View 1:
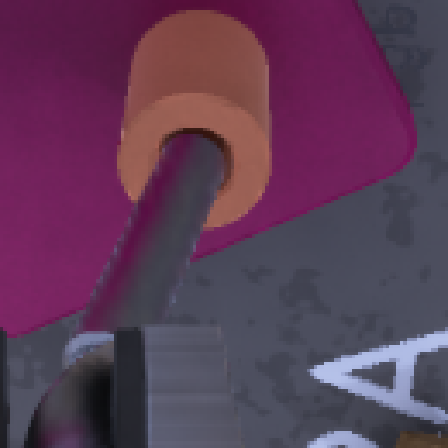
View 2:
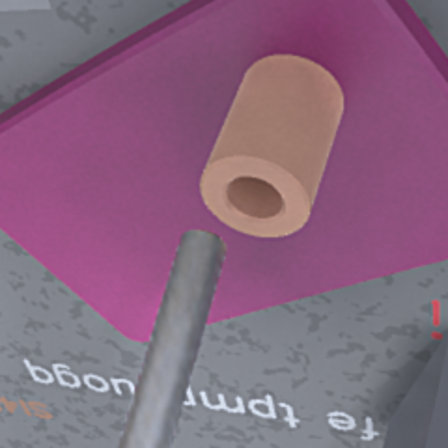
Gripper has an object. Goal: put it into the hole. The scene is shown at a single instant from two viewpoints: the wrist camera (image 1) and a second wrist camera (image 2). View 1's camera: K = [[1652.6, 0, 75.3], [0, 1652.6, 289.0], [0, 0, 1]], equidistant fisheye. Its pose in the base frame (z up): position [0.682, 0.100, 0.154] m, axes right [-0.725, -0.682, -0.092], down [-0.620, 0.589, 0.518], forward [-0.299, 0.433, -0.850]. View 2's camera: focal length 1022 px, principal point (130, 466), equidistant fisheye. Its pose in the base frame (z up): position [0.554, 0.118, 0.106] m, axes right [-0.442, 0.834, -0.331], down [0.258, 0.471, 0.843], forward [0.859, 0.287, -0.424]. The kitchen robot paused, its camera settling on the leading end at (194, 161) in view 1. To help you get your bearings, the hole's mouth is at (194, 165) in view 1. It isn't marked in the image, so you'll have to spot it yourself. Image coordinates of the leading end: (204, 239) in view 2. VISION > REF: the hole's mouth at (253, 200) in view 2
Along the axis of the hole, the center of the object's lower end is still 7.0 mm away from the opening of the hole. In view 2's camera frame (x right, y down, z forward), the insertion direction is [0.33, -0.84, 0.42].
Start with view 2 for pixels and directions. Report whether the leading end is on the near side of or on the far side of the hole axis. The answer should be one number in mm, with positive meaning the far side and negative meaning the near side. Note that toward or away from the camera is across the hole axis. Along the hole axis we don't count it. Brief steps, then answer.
View 2: leading end at (204, 239), hole at (253, 200)
View 1: leading end at (194, 161), hole at (194, 165)
Let g be the gap along the axis, d the offset away from view 2's camera, and s the offset to the right in view 2
s ≈ -3.6 mm
In view 2 it looks 6.3 mm out along the axis: 0.75 g + 0.66 d + 0.01 s = 6.3
In view 1 it looks 0.0 mm across the axis (right is positive): -0.92 d - 0.39 s = 0.0
Solving: g = 7.1 mm, d = 1.5 mm
So: +1.5

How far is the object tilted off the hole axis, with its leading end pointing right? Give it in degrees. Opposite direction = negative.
-5

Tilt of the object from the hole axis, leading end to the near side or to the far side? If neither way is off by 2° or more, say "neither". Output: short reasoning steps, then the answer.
Leading end at (204, 239)
20 mm back along its center line: (159, 396)
If it were straight, that would be at (148, 380)
The difference has a component of 14.0 px to the far side
At about 4.69 px/mm, that's 14.0 / 4.69 = 3.0 mm
Its rear end leans asin(3.0 / 20) = 9° that way, so its leading end points to the near side
So: Near side
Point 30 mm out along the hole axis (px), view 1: (181, 356)
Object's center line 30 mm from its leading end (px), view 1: (103, 363)
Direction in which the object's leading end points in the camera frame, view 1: [0.26, -0.51, 0.82]
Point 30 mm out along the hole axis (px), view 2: (174, 409)
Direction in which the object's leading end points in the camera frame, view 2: [0.27, -0.92, 0.28]
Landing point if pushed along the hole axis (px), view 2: (222, 197)
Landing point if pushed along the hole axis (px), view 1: (196, 124)
